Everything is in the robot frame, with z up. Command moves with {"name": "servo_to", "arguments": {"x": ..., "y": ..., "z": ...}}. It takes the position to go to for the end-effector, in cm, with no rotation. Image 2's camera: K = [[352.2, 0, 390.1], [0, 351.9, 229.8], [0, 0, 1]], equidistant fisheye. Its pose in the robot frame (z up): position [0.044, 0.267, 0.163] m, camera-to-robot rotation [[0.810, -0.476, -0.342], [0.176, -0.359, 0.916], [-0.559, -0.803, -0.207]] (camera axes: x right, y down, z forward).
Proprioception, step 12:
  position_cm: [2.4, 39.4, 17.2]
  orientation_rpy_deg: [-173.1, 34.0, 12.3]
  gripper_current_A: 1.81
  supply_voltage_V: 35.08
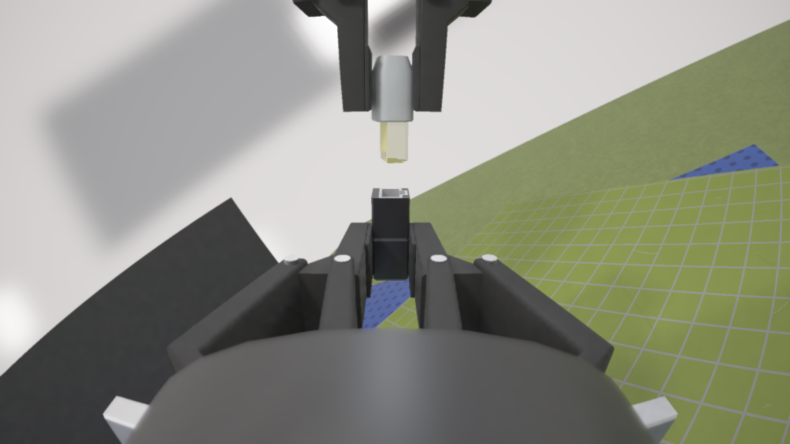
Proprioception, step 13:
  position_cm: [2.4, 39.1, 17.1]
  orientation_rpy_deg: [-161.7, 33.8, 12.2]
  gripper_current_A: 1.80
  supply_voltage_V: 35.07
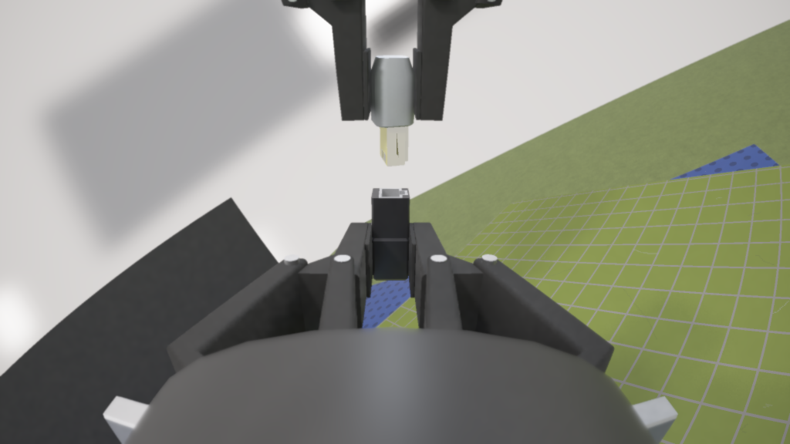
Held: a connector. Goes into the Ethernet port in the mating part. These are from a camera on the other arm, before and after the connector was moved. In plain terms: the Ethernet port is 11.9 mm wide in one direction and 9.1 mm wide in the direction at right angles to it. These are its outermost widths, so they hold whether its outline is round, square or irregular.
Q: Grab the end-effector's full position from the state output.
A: [2.4, 39.1, 17.1]
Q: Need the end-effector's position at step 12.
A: [2.4, 39.4, 17.2]
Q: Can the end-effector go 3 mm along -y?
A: {"name": "servo_to", "arguments": {"x": 2.4, "y": 38.8, "z": 17.1}}
